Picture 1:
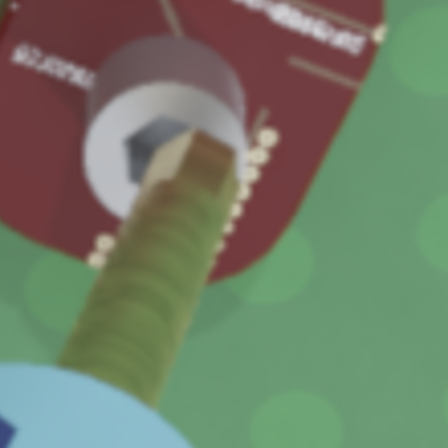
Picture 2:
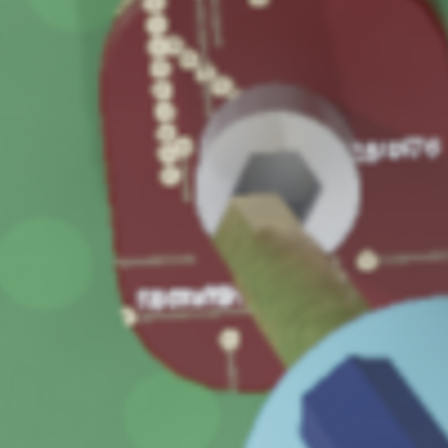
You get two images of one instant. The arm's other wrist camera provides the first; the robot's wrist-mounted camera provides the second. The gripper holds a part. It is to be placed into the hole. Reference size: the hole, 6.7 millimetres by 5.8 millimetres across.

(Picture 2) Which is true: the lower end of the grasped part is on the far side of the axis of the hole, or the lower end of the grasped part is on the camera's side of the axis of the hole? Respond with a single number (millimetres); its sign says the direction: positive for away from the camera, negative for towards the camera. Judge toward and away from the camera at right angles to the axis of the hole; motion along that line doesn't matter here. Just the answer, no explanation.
+2.0
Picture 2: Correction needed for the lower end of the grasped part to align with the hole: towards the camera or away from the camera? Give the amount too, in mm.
2.0 mm towards
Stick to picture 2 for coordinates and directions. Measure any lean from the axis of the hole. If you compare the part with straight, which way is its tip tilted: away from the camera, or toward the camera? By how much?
Away from the camera, 2 degrees
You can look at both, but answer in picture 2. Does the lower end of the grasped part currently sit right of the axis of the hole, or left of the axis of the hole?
Left
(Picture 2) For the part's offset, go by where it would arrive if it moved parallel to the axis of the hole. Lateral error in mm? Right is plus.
-1.5 mm
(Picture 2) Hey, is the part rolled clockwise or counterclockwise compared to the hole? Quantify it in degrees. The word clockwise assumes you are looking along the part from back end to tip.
2° clockwise
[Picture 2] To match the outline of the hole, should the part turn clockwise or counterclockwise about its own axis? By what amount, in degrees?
2° counterclockwise
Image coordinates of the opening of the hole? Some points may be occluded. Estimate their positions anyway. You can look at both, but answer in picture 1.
(166, 157)
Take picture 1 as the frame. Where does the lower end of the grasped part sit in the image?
(199, 168)
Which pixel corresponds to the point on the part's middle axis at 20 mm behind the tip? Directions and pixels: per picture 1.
(150, 282)
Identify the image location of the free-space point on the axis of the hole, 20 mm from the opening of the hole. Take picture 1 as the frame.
(169, 289)
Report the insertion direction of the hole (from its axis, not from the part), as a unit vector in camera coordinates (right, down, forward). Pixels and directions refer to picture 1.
[0.09, -0.40, 0.91]
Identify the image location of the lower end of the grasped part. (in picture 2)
(254, 232)
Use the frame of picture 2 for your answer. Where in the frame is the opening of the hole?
(277, 191)
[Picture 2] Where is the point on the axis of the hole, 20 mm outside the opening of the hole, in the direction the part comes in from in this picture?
(275, 272)
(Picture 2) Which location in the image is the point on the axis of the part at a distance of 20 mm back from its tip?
(310, 311)
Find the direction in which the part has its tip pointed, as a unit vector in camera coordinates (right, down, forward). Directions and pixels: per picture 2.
[-0.28, -0.31, 0.91]
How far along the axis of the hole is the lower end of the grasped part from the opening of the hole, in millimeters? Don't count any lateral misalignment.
3.9 mm
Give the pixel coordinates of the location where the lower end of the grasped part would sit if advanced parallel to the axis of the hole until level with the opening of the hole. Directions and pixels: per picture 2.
(255, 217)
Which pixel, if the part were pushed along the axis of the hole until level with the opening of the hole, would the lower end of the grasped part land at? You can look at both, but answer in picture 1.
(198, 144)
